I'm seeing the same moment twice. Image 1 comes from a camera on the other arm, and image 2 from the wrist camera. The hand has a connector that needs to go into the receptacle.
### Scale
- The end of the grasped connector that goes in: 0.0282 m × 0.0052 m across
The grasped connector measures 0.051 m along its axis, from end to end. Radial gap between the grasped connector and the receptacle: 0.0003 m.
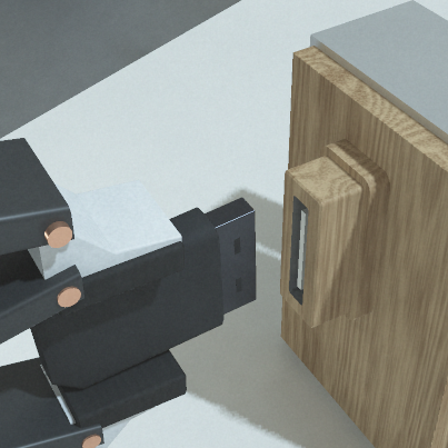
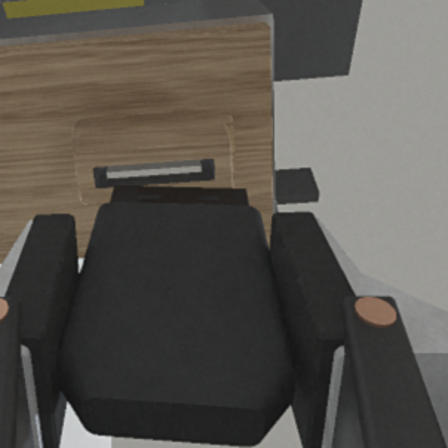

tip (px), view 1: (250, 250)
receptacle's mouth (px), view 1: (298, 252)
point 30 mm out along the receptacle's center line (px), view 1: (178, 299)
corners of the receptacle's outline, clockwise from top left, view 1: (293, 194), (308, 209), (302, 306), (288, 291)
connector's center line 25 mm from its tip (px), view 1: (147, 296)
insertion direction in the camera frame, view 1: [0.91, -0.36, 0.21]
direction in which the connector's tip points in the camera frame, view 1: [0.90, -0.41, 0.17]
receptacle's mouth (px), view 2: (153, 173)
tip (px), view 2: (179, 196)
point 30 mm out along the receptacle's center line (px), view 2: (153, 255)
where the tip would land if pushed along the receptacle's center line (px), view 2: (177, 169)
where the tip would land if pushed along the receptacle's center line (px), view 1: (297, 232)
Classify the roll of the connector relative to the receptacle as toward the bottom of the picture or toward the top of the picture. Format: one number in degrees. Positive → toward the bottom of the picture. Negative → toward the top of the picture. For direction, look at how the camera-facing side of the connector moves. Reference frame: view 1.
4.1
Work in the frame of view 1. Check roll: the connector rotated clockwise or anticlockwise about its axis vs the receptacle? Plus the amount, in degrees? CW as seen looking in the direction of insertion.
4.1 degrees clockwise
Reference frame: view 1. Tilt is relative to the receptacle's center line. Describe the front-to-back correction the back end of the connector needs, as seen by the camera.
Leaning toward the camera
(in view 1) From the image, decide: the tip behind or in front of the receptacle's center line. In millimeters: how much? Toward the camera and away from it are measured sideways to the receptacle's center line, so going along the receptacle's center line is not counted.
3.5 mm in front
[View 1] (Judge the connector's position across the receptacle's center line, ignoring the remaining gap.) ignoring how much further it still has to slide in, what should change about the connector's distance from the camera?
make it farther
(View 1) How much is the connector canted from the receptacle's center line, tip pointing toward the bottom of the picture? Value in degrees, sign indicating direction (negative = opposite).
-2.8
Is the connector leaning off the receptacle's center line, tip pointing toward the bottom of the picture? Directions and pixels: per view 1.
no
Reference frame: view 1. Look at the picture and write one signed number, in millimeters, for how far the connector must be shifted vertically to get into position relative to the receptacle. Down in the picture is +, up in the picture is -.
+4.4 mm
